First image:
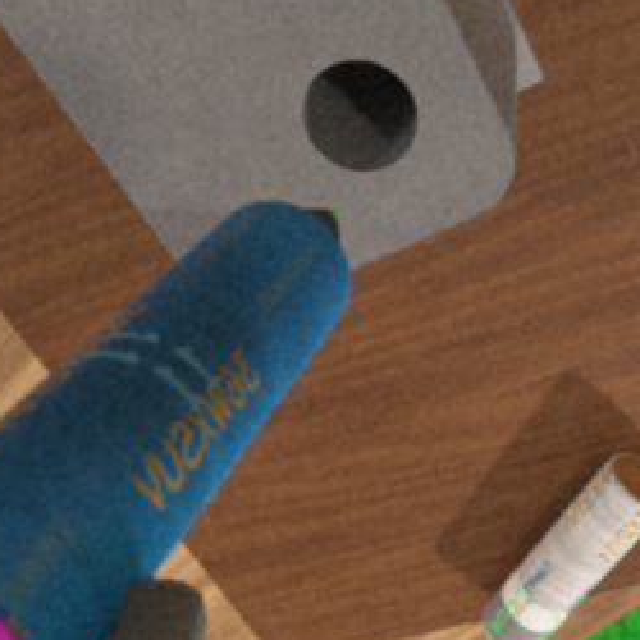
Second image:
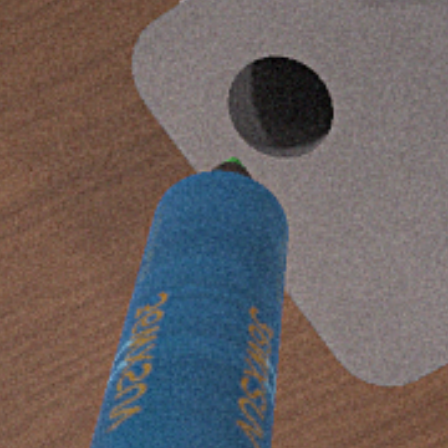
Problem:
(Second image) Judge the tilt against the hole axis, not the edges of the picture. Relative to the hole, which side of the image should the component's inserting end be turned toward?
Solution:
Right
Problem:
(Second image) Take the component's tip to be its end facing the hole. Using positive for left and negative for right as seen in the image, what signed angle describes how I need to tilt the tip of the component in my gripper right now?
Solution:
-10°
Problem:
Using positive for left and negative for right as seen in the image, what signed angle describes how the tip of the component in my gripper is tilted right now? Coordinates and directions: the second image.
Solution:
10°
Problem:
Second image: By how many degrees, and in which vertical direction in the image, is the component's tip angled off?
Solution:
8° up
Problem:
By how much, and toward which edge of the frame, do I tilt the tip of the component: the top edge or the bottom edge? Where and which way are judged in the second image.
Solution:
8° toward the bottom edge
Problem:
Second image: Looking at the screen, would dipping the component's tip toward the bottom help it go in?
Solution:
Yes
